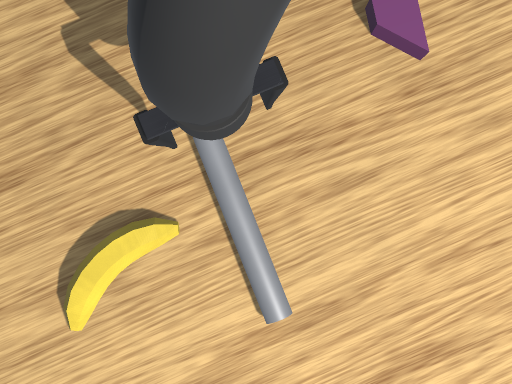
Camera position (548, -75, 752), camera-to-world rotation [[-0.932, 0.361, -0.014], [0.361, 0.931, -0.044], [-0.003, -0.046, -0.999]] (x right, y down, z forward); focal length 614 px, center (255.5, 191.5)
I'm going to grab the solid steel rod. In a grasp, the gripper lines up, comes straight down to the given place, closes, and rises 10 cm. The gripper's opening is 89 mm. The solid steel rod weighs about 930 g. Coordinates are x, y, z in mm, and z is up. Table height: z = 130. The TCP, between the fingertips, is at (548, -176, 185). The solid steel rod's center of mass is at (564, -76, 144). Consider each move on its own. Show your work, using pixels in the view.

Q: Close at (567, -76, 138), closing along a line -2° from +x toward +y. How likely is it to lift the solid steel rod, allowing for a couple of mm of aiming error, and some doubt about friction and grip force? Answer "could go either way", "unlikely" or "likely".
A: Open fingertips: (196, 240) and (281, 211)
Their height above the table: 8 mm
Way in: clear.
The fingers overlap it by 19 mm from their tips.
Width at the pads: 28 mm
Once gripped, the pads press on it head-on.
Weight: about 930 g
Center of mass: (242, 224), 0 mm horizontally from the middle of where it's gripped
The pads can hold that.
Answer: likely

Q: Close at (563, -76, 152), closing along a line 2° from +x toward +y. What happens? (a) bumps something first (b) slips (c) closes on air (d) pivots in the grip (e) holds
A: Open fingertips: (200, 242) and (285, 206)
Their height above the table: 22 mm
Way in: clear.
The fingers overlap it by 6 mm from their tips.
They meet a corner or a slope.
That's too steep for friction to hold.
Answer: b

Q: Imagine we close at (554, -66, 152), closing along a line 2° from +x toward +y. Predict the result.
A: Open fingertips: (213, 248) and (297, 213)
Their height above the table: 22 mm
Way in: clear.
The fingers overlap it by 5 mm from their tips.
They meet a corner or a slope.
That's too steep for friction to hold.
Answer: It slips out as the fingers close.

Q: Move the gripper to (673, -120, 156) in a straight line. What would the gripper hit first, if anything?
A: Path of the gripper's tip: (218, 119) to (120, 223)
Height above the table: 55 mm to 26 mm
Nothing is in the way.
Answer: Nothing

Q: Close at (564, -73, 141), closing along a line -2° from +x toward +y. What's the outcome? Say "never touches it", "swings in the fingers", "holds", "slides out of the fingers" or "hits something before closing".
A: Open fingertips: (201, 242) and (285, 213)
Their height above the table: 11 mm
Way in: clear.
The fingers overlap it by 17 mm from their tips.
Width at the pads: 28 mm
Once gripped, the pads press on it head-on.
Weight: about 930 g
Center of mass: (242, 224), 3 mm horizontally from the middle of where it's gripped
The pads can hold that.
Answer: holds

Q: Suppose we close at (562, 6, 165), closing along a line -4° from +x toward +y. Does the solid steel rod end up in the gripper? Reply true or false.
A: Open fingertips: (230, 319) and (319, 291)
Their height above the table: 35 mm
Way in: clear.
Between the pads: nothing. They close 7 mm short of it.
Answer: false

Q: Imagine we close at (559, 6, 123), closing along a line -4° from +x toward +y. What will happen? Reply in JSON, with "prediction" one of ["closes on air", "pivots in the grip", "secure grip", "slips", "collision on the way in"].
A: Open fingertips: (234, 311) and (317, 285)
Their height above the table: -7 mm
Way in: a finger hits the table at (315, 277).
Answer: {"prediction": "collision on the way in"}
